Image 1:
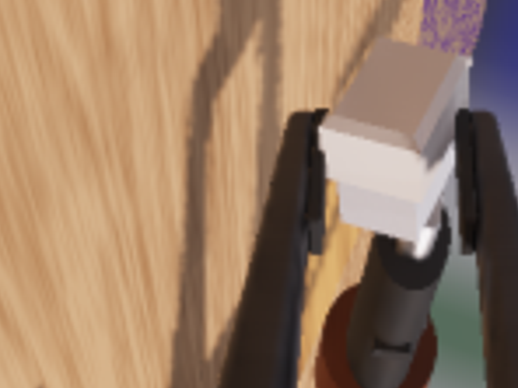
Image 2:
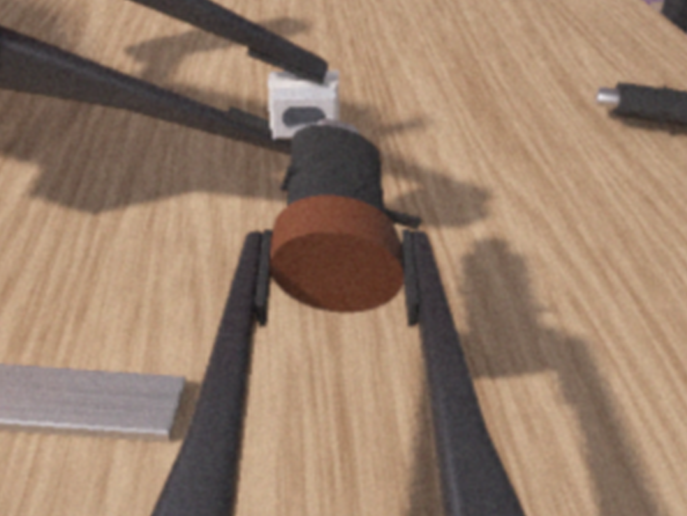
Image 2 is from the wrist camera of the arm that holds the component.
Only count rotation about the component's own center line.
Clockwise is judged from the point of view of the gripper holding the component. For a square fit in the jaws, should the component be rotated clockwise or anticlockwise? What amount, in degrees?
anticlockwise, 19°
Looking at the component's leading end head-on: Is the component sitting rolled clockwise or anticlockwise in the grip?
anticlockwise
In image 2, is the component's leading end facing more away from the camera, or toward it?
away
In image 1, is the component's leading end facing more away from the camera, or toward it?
toward
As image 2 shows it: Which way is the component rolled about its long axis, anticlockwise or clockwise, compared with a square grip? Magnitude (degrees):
clockwise, 19°
